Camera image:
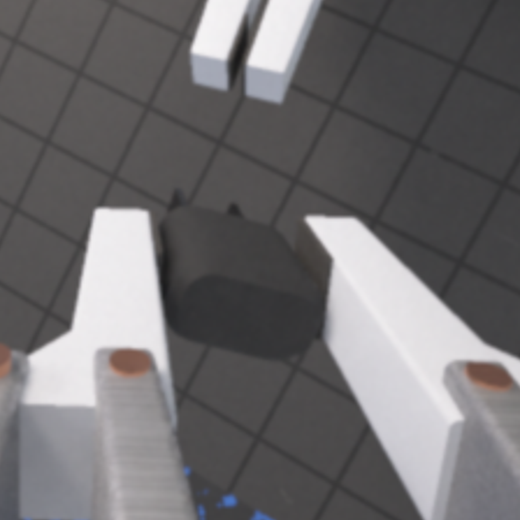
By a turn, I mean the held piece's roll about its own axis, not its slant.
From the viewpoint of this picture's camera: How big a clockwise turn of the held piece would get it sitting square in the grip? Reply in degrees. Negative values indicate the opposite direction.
-15
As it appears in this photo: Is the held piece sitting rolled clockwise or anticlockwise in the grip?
clockwise
